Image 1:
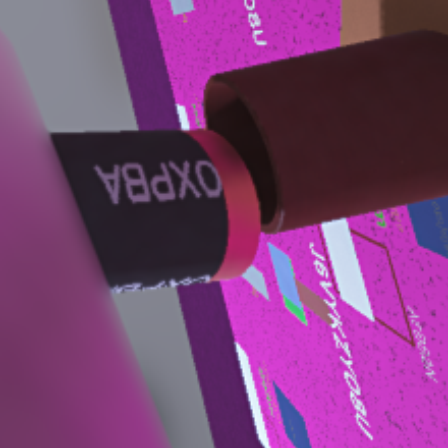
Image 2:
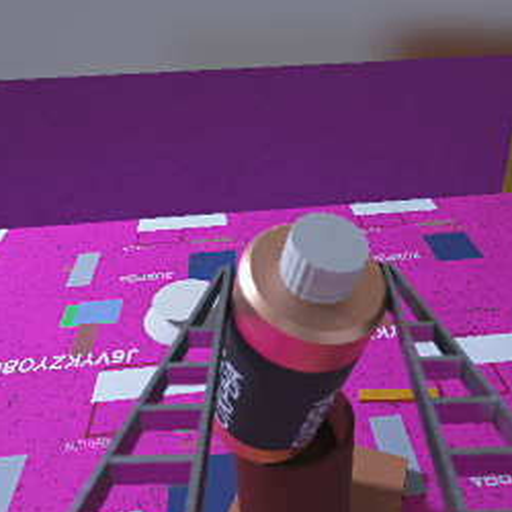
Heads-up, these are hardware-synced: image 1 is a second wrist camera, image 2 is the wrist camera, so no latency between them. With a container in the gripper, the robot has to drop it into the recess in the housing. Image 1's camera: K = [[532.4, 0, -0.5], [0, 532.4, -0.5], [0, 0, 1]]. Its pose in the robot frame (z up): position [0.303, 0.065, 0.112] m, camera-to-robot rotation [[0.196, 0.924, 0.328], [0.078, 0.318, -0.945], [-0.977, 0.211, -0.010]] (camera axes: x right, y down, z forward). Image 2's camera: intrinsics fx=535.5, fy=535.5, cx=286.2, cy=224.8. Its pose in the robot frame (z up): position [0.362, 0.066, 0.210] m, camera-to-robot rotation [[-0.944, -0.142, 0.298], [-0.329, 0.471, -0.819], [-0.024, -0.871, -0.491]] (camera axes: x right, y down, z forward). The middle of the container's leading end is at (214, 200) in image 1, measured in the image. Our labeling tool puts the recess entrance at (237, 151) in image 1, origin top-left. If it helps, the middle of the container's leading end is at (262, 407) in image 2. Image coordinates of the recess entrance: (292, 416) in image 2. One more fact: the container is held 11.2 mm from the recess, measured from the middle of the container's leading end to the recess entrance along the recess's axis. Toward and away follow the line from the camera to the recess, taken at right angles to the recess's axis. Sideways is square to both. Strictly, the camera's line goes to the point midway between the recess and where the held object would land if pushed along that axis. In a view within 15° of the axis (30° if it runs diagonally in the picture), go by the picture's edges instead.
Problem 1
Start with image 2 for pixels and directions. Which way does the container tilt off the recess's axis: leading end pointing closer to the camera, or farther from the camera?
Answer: Farther
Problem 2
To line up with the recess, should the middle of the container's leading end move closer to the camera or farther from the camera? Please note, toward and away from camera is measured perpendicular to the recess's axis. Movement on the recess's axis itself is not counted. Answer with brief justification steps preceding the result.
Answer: Image 2: leading end at (262, 407), recess at (292, 416)
Image 1: leading end at (214, 200), recess at (237, 151)
Let g be the gap along the axis, d the offset away from image 2's camera, and s the offset to the right in image 2
s ≈ -10.4 mm
In image 2 it looks 3.2 mm out along the axis: 0.65 g + 0.76 d + 0.03 s = 3.2
In image 1 it looks 10.0 mm out along the axis: 0.94 g + 0.32 d - 0.1 s = 10.0
Solving: g = 11.2 mm, d = -5.0 mm
Answer: Farther
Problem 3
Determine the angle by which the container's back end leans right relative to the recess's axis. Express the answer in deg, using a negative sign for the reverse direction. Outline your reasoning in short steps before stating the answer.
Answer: Leading end at (262, 407)
50 mm back along its center line: (295, 326)
If it were straight, that would be at (255, 291)
The difference has a component of 38.7 px right
At about 3.4 px/mm, that's 38.7 / 3.4 = 11.4 mm
Its back end leans asin(11.4 / 50) = 13° that way, so its leading end points left
Answer: 13
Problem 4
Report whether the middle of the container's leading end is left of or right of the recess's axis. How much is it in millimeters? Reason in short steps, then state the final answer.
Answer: Leading end at (262, 407), recess at (292, 416)
Gap along the axis ≈ 11.2 mm
Pushed straight in, it lands at (264, 429)
Its miss has a component of 28.5 px left
Scale that way ≈ 2.75 px/mm
Offset = 28.5 / 2.75 = 10.4 mm
Answer: 10.4 mm left
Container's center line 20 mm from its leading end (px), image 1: (151, 204)
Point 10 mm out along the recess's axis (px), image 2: (291, 397)
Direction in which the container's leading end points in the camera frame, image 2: [-0.22, 0.70, 0.68]
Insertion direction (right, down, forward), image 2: [0.02, 0.87, 0.49]
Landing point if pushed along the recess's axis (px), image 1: (253, 191)
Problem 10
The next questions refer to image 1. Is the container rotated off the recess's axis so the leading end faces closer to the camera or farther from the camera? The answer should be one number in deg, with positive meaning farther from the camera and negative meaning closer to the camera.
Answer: 19
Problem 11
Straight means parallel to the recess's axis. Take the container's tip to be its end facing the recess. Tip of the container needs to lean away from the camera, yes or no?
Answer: No
